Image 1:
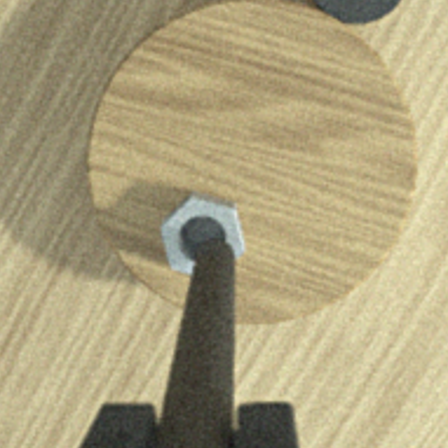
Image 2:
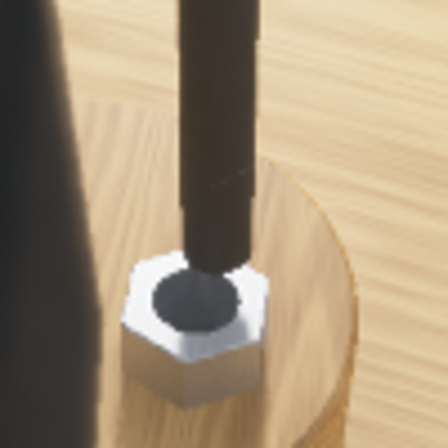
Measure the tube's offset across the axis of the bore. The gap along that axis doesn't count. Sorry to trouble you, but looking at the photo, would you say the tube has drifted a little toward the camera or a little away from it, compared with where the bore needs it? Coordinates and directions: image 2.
away
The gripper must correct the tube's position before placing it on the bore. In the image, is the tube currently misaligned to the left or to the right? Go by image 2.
To the right
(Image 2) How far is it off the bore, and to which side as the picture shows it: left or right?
3 mm to the right
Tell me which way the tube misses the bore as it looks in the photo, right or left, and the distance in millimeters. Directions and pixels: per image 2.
Right, 3 millimeters
